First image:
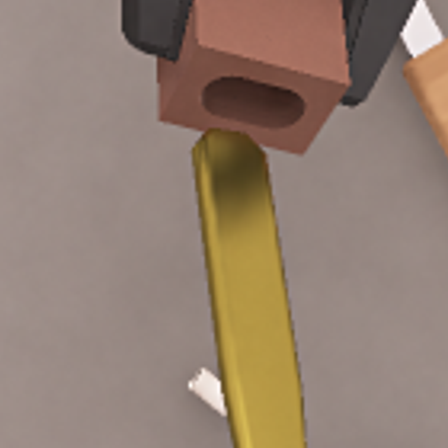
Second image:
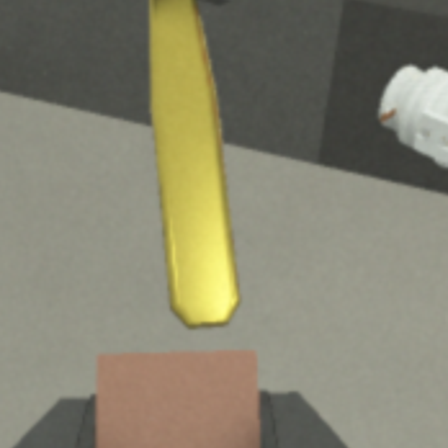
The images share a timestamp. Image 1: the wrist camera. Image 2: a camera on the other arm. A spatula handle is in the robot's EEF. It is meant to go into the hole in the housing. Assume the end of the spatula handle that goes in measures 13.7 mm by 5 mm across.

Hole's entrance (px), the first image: (253, 103)
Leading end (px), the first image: (226, 135)
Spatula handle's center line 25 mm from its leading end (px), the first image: (243, 257)
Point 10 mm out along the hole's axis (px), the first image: (256, 148)
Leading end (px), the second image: (207, 325)
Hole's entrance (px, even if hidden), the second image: (178, 370)
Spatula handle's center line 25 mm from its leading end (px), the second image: (195, 207)
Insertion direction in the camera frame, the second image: [0.01, 0.95, -0.31]
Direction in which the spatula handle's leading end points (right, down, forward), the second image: [0.08, 0.94, -0.32]
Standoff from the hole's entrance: 9.0 mm
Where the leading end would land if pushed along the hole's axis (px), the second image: (208, 369)
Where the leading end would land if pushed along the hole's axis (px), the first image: (224, 95)
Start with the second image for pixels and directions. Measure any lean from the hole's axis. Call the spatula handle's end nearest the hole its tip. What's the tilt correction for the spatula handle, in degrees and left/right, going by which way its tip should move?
4.2° left
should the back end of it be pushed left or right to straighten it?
right
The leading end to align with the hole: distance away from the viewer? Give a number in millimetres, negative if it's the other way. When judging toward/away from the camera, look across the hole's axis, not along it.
+0.3
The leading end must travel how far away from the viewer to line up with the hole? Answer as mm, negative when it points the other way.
+0.3
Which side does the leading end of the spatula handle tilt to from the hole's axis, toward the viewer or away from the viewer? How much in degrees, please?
Toward, 0.2°
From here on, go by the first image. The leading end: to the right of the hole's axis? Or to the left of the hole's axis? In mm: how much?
Left, 5.0 mm
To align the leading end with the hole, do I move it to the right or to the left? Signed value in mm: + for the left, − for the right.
-5.0
